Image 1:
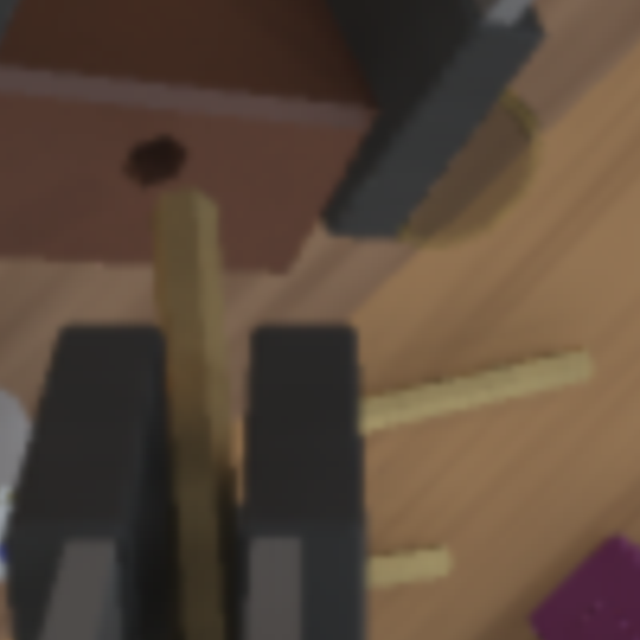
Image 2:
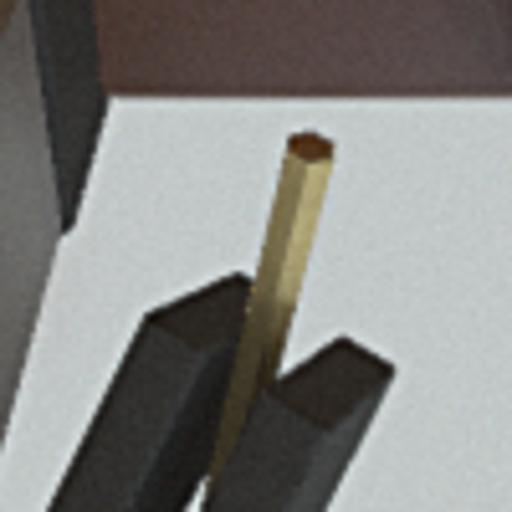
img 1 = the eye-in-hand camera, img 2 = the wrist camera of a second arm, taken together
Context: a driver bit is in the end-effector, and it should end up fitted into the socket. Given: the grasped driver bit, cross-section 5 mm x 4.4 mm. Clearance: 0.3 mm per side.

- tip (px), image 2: x=312, y=144
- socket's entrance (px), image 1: x=155, y=161
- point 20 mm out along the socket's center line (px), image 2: x=318, y=263
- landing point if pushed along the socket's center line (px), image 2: x=310, y=78

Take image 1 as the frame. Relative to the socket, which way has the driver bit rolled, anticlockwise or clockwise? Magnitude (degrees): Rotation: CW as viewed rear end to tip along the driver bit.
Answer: Unclear from this view: probably between 9.0° clockwise and 19.0° anticlockwise. A closer look or another angle would help.
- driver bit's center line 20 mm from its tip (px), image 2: x=269, y=315
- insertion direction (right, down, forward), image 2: [0.00, -0.92, -0.39]

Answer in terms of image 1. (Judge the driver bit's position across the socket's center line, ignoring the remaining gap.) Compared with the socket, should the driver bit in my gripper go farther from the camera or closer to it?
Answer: It should go farther from the camera.
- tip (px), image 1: x=183, y=207
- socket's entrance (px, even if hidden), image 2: x=313, y=70
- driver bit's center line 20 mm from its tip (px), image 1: x=195, y=413
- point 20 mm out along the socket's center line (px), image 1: x=231, y=350

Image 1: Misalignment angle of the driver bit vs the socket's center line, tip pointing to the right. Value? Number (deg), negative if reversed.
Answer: +13.5

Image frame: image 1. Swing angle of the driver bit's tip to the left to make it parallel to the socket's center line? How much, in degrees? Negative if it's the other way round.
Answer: +13.5

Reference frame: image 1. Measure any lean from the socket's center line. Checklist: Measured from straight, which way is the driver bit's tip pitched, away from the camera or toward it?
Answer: The tip is pitched 4.2° away from the camera.

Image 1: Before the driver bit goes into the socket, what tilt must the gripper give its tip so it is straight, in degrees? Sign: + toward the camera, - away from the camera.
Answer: +4.2°
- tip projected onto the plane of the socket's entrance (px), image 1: x=159, y=148
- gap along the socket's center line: 6.6 mm
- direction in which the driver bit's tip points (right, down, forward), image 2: [0.23, -0.86, -0.45]

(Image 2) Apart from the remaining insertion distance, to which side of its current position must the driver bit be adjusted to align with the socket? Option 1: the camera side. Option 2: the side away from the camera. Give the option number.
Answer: 2
